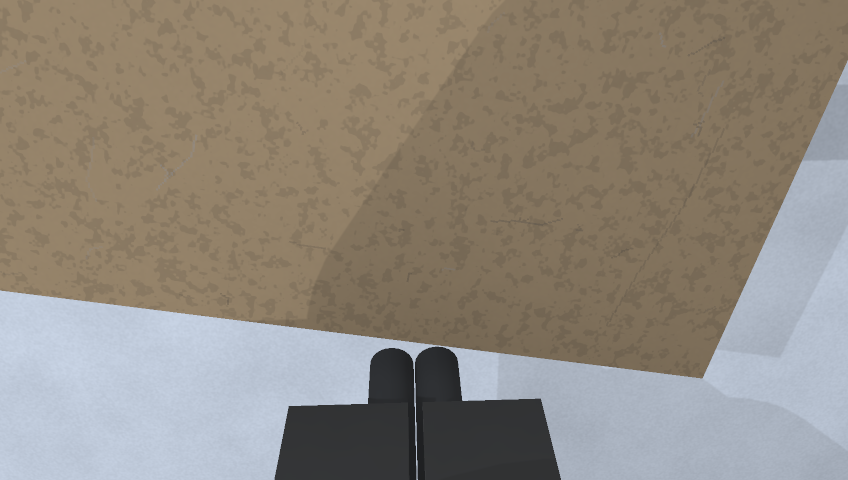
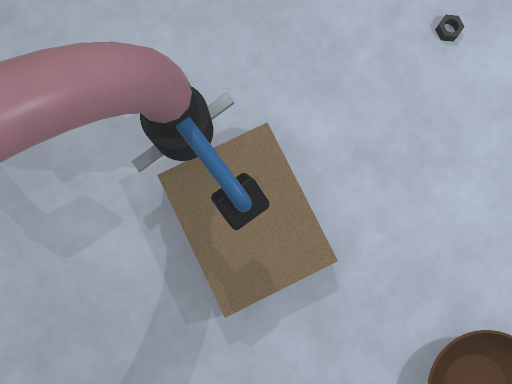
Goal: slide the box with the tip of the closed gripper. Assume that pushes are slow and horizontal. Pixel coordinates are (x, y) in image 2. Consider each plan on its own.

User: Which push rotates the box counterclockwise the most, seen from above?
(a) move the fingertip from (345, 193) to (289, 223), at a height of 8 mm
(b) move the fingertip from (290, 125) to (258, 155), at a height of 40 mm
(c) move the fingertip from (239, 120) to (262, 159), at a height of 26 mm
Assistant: (b)

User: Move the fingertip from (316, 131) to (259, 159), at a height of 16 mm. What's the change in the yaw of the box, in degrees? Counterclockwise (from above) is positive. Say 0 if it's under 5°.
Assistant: 17

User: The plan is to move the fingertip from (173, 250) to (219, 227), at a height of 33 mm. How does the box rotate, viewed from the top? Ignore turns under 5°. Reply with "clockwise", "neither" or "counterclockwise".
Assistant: neither

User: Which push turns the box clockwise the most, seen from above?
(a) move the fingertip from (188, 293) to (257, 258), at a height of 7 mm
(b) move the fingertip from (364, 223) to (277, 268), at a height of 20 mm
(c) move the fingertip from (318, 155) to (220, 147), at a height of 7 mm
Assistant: (b)
